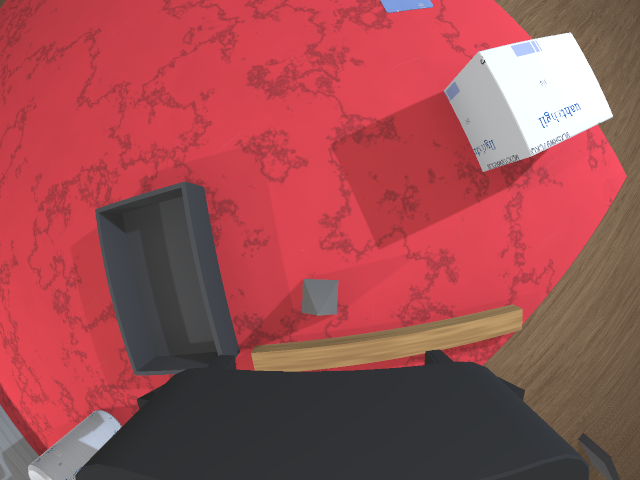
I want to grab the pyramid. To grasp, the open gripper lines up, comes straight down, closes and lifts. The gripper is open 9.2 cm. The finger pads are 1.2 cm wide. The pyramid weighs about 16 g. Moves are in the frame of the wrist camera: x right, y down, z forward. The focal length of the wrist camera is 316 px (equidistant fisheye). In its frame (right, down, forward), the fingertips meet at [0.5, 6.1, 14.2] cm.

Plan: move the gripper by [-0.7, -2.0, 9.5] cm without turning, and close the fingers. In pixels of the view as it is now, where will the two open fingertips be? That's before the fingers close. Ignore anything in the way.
[257, 294] and [377, 291]

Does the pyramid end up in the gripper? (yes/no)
yes

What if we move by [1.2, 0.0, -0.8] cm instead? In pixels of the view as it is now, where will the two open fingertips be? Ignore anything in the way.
[257, 374] and [452, 365]

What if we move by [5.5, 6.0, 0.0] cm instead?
[344, 463] and [497, 441]

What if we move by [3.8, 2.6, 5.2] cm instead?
[315, 374] and [449, 365]

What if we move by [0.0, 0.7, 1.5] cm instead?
[244, 367] and [414, 364]
